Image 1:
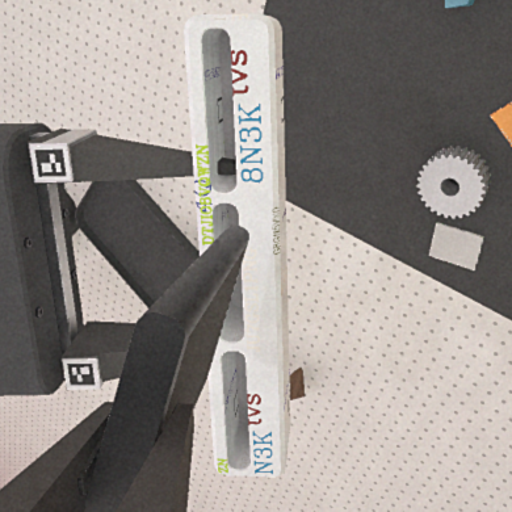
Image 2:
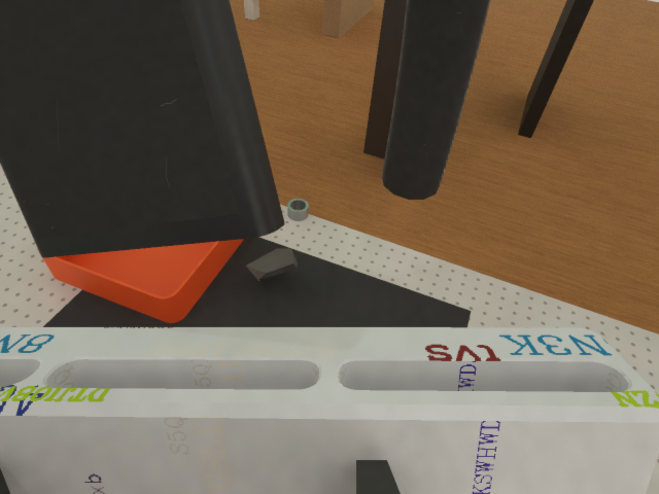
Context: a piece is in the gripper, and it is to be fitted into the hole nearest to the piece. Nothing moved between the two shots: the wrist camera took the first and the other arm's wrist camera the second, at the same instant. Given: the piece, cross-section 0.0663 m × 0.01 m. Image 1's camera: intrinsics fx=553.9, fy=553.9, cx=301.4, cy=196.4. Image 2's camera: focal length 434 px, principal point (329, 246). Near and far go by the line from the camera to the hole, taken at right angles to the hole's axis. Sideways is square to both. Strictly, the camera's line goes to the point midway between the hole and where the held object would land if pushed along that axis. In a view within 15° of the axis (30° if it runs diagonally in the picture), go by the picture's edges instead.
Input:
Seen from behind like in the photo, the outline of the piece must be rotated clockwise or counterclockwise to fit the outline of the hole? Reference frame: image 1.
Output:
counterclockwise
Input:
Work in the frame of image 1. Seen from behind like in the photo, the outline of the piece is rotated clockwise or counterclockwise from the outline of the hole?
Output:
clockwise
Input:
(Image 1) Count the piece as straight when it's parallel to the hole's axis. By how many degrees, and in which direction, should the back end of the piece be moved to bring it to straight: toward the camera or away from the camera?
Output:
10°, away from the camera
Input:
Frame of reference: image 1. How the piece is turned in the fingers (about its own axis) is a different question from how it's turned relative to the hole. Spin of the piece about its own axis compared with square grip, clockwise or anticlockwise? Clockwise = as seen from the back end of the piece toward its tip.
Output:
clockwise
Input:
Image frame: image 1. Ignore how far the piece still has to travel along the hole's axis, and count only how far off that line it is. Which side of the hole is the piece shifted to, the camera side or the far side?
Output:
The camera side, 3.1 mm.
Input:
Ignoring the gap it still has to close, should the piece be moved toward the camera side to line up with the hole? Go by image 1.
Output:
No
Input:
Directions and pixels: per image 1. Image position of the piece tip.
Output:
(215, 306)
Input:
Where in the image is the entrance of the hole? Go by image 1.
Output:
(228, 275)
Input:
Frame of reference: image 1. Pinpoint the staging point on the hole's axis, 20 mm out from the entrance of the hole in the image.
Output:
(219, 296)
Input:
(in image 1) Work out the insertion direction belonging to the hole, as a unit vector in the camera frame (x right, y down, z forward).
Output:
[0.06, -0.28, 0.96]
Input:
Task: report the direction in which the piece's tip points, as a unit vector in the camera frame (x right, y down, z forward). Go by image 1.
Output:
[0.02, -0.10, 0.99]
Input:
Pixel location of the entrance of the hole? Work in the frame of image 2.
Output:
(183, 371)
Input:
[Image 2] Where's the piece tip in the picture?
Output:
(151, 241)
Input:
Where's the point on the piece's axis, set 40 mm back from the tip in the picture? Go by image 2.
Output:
(84, 51)
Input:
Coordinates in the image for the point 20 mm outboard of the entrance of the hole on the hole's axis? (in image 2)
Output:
(171, 300)
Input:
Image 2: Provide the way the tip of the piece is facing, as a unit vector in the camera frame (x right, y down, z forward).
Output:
[0.20, 0.93, 0.31]
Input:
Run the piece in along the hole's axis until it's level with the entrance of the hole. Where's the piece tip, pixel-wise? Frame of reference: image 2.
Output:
(174, 368)
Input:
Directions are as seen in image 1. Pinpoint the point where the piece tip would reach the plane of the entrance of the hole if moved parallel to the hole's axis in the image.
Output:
(231, 270)
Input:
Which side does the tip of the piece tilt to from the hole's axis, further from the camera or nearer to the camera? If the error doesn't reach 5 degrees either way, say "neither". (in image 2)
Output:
nearer
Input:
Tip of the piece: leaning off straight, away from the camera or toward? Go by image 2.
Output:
Toward
